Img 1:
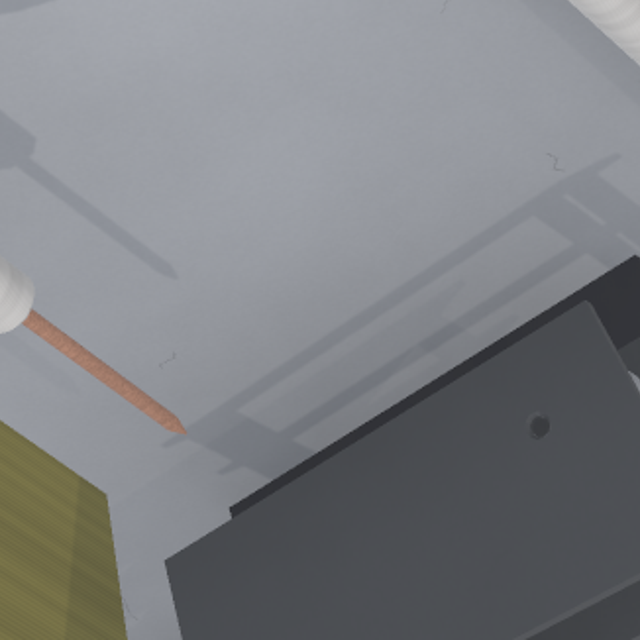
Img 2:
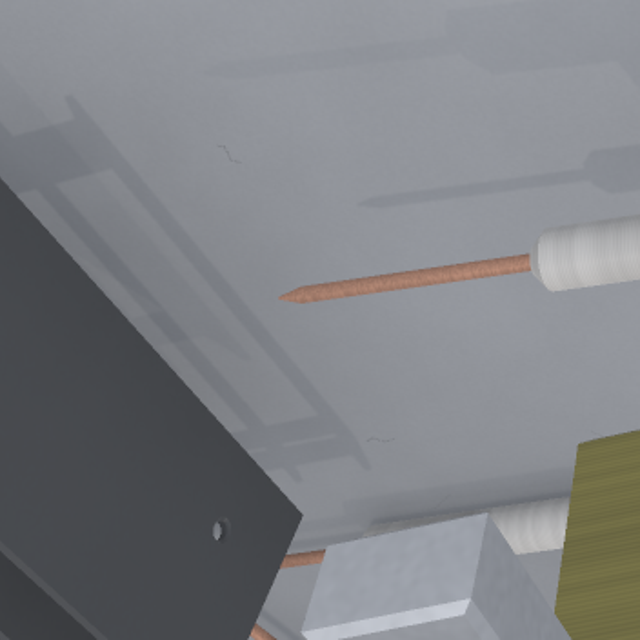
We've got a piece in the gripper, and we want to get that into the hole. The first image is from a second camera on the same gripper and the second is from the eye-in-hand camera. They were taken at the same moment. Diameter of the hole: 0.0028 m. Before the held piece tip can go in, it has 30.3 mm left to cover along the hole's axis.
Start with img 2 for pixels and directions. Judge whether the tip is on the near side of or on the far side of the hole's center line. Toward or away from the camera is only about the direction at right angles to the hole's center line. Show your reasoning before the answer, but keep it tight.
Img 2: tip at [278, 298], hole at [222, 530]
Img 1: tip at [186, 433], hole at [538, 425]
Let g be the gap along the axis, d the offset away from img 2's camera, and s the offset downward in img 2
s ≈ -30.0 mm
In img 2 it looks 7.6 mm out along the axis: 0.75 g + 0.66 d + 0.06 s = 7.6
In img 1 it looks 25.9 mm across the axis (down is positive): -0.98 d - 0.2 s = 25.9
Solving: g = 30.4 mm, d = -20.3 mm
Answer: Near side

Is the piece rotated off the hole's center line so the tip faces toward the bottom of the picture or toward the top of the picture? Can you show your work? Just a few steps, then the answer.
Tip at [278, 298]
50 mm back along its center line: [625, 248]
If it were straight, that would be at [604, 224]
The difference has a component of 24.1 px toward the bottom of the picture
At about 7.9 px/mm, that's 24.1 / 7.9 = 3.1 mm
Its back end leans asin(3.1 / 50) = 4° that way, so its tip points toward the top of the picture
Answer: Up

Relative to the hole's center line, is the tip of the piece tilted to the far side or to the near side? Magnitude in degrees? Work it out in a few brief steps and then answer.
If it were straight, the piece would be seen about 51° from end-on
It's seen about 58° from end-on
Its back end leans 58 - 51 = 7° to the far side, so its tip points to the near side
Answer: 7 deg to the near side

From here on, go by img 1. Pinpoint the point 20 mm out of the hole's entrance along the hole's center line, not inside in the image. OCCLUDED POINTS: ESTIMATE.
[452, 375]

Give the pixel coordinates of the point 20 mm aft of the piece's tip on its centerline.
[100, 370]

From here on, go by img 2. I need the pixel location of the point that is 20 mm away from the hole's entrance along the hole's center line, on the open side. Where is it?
[333, 511]

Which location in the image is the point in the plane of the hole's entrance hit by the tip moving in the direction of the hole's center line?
[104, 337]

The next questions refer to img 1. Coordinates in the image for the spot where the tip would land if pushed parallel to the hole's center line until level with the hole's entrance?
[320, 499]

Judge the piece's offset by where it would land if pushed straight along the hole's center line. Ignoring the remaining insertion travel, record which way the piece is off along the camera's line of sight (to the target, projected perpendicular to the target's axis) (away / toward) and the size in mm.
Away, 27.7 mm

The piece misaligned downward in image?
Yes

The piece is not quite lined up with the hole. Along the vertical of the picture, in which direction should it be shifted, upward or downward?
Upward
